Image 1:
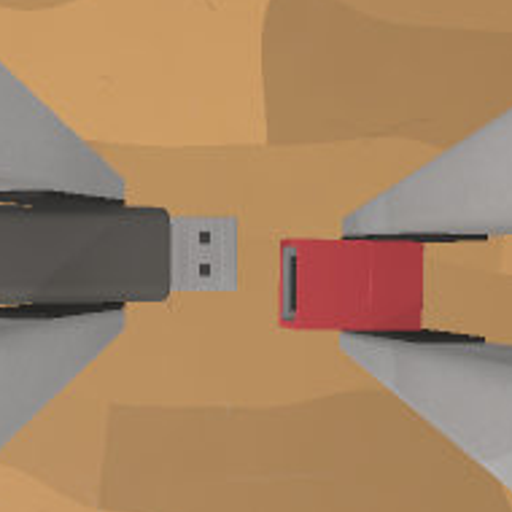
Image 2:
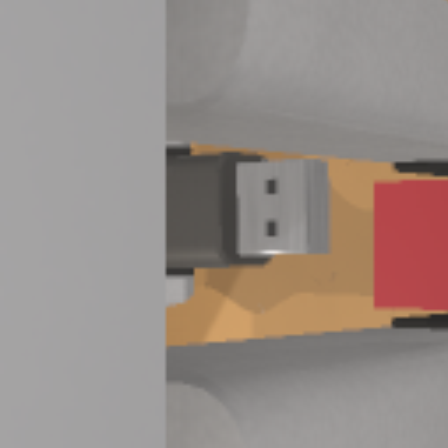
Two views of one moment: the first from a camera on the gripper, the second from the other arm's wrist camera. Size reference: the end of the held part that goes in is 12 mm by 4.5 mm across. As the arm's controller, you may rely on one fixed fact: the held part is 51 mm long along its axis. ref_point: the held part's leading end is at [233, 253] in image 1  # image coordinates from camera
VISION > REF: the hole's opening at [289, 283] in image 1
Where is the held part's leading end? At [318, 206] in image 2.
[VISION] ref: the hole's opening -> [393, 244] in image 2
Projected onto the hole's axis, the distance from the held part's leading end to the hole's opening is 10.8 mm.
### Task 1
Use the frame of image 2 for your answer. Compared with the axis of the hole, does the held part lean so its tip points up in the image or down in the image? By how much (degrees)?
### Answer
1 deg up
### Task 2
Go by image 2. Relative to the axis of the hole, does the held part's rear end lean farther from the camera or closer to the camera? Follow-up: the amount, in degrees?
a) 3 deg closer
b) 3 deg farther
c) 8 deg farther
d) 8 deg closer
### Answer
b
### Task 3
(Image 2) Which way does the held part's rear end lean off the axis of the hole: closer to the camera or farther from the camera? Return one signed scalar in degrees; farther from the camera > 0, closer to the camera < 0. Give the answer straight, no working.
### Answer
3
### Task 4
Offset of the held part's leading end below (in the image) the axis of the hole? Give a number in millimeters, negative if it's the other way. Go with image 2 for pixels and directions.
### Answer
-4.9
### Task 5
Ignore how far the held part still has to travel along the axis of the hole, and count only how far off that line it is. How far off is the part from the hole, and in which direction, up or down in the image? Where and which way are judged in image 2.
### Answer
4.9 mm up
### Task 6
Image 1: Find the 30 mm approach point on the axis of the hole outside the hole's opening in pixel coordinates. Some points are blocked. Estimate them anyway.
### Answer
[119, 281]
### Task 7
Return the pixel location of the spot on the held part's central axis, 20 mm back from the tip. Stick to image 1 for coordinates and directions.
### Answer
[114, 254]
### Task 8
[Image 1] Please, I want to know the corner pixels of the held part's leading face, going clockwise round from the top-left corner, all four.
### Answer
[228, 218], [237, 217], [237, 290], [228, 289]
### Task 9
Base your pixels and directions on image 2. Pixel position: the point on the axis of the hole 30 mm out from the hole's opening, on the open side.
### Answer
[209, 244]
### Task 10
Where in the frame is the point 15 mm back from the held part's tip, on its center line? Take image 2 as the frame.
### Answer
[232, 210]
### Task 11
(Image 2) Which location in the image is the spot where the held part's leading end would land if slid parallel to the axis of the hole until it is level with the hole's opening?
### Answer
[388, 205]
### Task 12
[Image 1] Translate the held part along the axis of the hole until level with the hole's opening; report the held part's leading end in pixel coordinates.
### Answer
[292, 255]
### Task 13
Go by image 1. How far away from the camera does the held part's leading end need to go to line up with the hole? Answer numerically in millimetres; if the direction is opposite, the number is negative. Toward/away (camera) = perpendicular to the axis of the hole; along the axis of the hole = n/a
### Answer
1.0
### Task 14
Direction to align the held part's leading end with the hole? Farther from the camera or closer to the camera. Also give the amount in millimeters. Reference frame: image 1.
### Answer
1.0 mm farther
